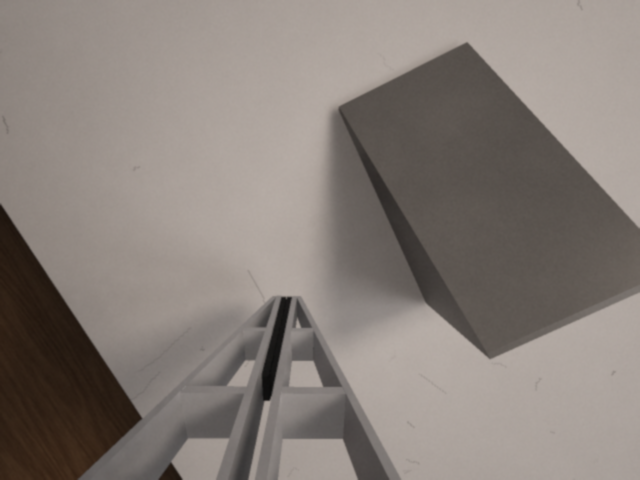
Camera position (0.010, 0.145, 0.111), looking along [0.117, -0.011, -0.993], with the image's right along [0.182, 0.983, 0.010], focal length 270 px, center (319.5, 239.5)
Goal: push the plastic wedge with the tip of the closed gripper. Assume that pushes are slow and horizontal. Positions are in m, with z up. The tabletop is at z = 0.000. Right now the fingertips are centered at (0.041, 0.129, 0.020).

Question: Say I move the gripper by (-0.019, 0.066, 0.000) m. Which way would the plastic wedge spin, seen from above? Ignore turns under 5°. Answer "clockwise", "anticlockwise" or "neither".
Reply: neither

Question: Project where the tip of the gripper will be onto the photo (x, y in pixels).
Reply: (468, 218)

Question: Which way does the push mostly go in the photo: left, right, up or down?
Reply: right

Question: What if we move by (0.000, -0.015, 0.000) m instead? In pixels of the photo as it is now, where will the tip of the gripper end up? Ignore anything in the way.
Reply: (246, 313)

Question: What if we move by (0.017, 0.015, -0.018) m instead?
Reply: (333, 323)

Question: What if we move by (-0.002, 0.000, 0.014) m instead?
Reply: (280, 315)
